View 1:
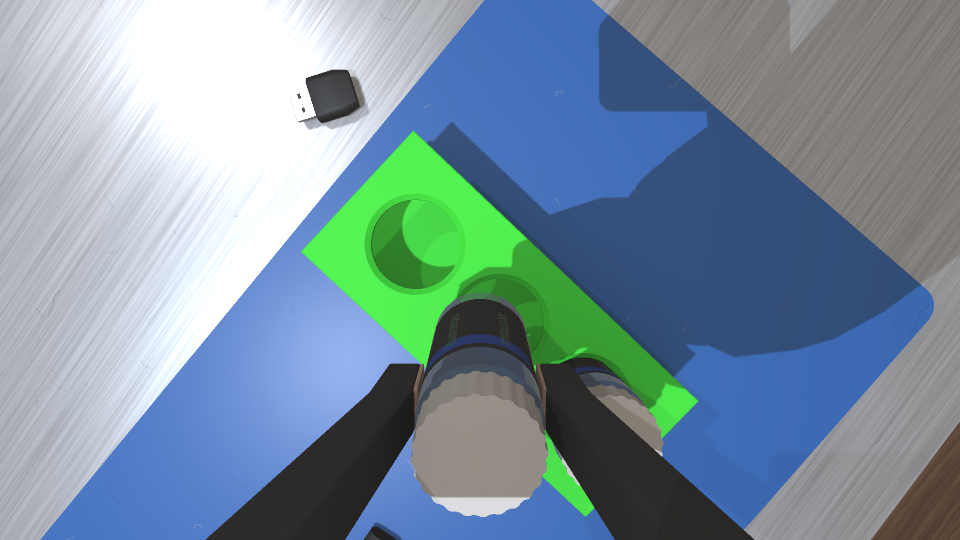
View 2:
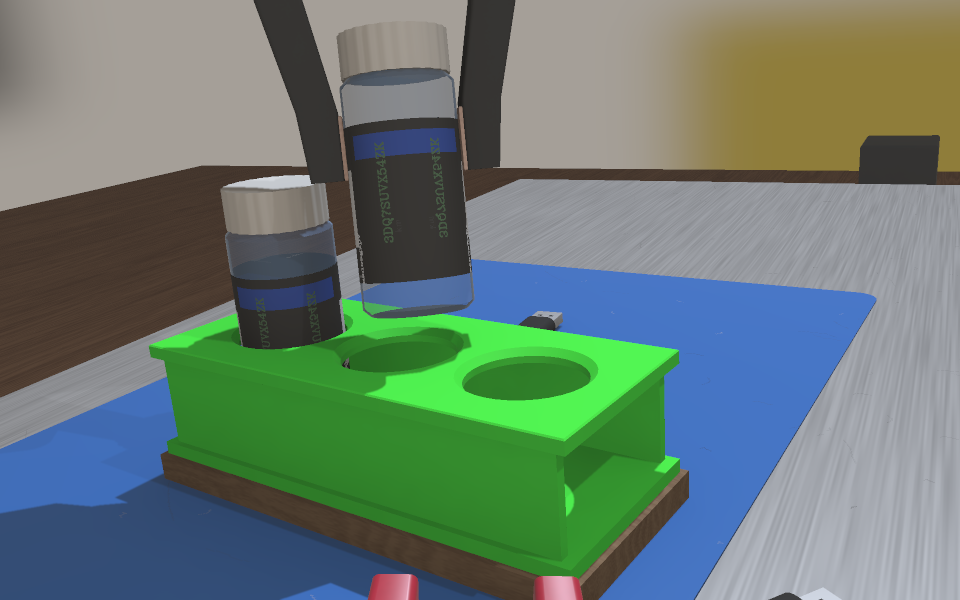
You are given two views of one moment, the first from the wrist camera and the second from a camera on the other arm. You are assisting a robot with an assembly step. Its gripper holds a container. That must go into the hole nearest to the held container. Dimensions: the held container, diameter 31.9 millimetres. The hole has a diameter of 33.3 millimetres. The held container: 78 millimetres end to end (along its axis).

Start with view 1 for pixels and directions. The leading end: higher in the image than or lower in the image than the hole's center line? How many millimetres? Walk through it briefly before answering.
Leading end at (480, 334), hole at (499, 323)
Gap along the axis ≈ 9.5 mm
Pushed straight in, it lands at (480, 330)
Its miss has a component of 6.1 px toward the bottom of the picture
Scale that way ≈ 2.68 px/mm
Offset = 6.1 / 2.68 = 2.3 mm
Answer: Lower, 2.3 mm
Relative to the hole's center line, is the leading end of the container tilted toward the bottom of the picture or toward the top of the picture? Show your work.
Leading end at (480, 334)
50 mm back along its center line: (479, 399)
If it were straight, that would be at (480, 364)
The difference has a component of 36.0 px toward the bottom of the picture
At about 3.72 px/mm, that's 36.0 / 3.72 = 9.7 mm
Its rear end leans asin(9.7 / 50) = 11° that way, so its leading end points toward the top of the picture
Answer: Up
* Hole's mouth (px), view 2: (398, 347)
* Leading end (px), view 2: (419, 311)
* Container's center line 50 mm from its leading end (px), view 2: (401, 134)
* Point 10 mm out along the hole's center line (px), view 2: (395, 314)
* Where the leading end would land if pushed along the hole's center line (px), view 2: (422, 342)
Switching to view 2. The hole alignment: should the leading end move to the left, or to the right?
Left
